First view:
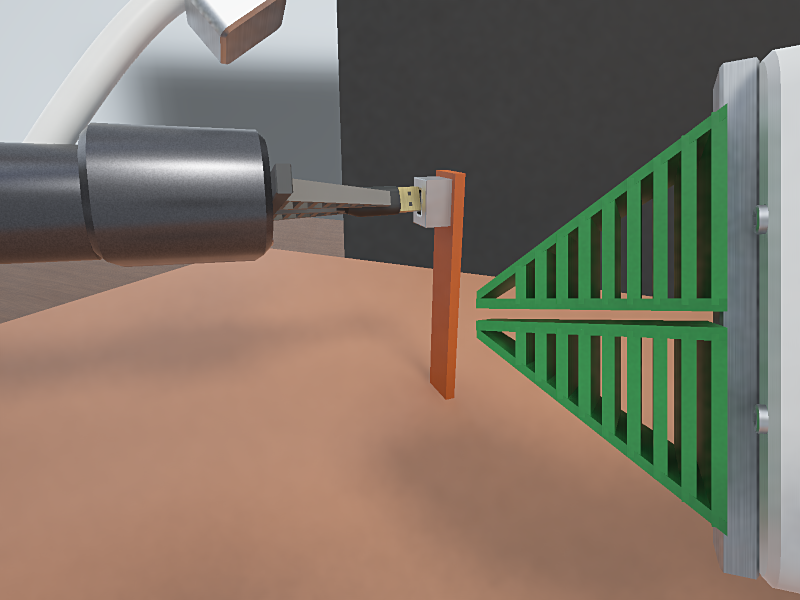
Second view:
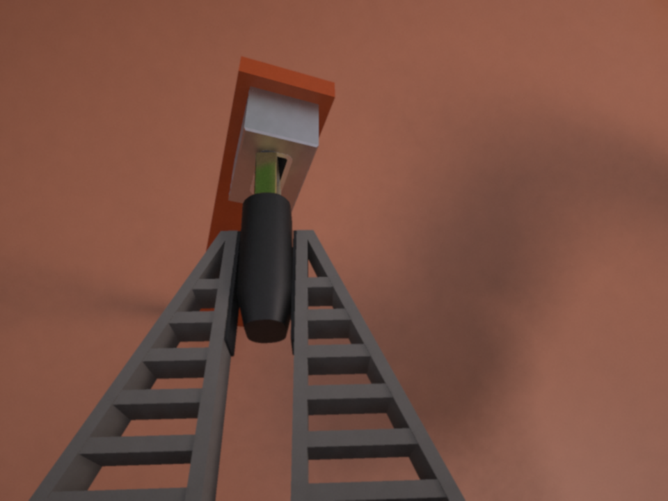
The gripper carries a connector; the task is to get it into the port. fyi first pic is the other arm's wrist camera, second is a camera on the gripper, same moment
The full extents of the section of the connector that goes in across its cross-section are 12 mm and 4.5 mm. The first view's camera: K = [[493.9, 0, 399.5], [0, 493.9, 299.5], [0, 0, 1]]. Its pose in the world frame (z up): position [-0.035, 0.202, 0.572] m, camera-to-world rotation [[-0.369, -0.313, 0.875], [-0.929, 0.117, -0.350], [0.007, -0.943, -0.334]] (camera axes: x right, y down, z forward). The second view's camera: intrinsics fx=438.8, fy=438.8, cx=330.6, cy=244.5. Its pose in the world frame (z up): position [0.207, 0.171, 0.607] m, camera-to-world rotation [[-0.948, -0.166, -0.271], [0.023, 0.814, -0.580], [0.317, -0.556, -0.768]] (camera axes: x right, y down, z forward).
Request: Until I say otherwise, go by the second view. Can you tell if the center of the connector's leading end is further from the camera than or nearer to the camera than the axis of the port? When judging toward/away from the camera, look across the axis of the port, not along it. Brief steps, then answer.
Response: The second view: leading end at [268, 171], port at [270, 175]
The first view: leading end at [418, 198], port at [419, 202]
Let g be the gap along the axis, d the offset away from the second view's camera, and s the offset to the right in the second view
s ≈ -0.4 mm
In the second view it looks -0.9 mm out along the axis: 0.72 g + 0.7 d = -0.9
In the first view it looks -1.6 mm across the axis (down is positive): 1.0 d + 0.01 s = -1.6
Solving: g = 0.3 mm, d = -1.6 mm
So: Nearer

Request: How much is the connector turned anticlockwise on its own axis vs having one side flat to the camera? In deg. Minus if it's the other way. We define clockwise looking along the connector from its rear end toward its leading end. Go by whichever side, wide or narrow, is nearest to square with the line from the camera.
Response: 6

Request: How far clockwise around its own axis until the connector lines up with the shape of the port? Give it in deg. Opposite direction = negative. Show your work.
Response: Across its leading end, its midline runs from [258, 171] to [279, 171]
Matched to the port, that would run from [258, 169] to [278, 173]
So it's rolled about 17° anticlockwise
So: 17

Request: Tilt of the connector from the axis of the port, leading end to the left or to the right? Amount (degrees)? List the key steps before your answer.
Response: Leading end at [268, 171]
30 mm back along its center line: [266, 289]
If it were straight, that would be at [258, 288]
The difference has a component of 8.0 px to the right
At about 5.5 px/mm, that's 8.0 / 5.5 = 1.5 mm
Its rear end leans asin(1.5 / 30) = 3° that way, so its leading end points to the left
So: 3° left
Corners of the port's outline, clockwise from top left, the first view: [417, 189], [421, 190], [421, 215], [417, 213]
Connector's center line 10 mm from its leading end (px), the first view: [400, 200]
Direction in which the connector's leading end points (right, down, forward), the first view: [0.91, -0.13, 0.39]
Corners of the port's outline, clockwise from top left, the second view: [264, 153], [287, 158], [275, 195], [254, 191]
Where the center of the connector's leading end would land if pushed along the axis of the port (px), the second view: [269, 170]
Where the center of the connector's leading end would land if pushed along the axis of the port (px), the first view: [418, 198]

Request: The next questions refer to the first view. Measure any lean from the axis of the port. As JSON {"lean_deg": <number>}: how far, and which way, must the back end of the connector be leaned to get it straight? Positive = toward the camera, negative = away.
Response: {"lean_deg": -3}

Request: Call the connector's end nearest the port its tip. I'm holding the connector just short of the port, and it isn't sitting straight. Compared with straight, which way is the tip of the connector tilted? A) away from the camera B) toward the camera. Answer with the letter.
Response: A

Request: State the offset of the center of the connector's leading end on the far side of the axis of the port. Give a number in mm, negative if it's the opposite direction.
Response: 0.4
